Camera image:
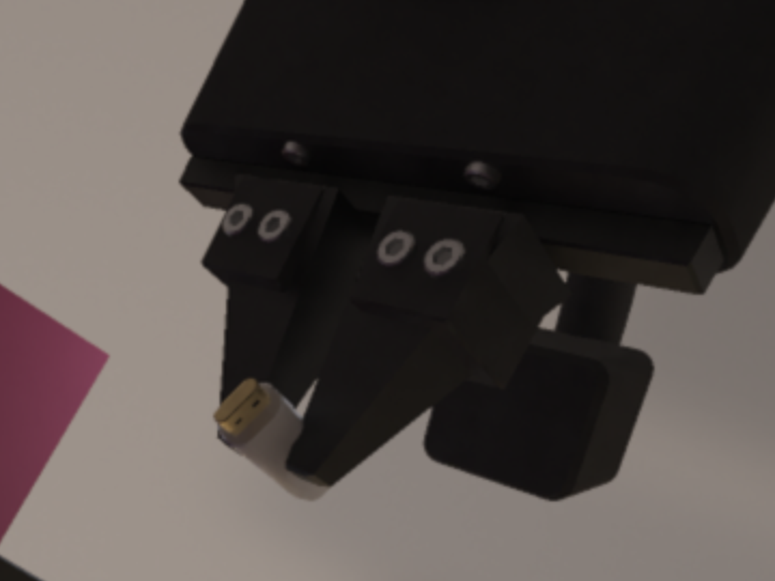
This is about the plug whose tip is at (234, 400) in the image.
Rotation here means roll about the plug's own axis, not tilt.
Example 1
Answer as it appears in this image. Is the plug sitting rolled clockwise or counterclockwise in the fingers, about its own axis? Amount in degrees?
20° clockwise
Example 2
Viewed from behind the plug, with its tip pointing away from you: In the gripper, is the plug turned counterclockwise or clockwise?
Counterclockwise
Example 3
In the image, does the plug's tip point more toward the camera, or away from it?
Toward
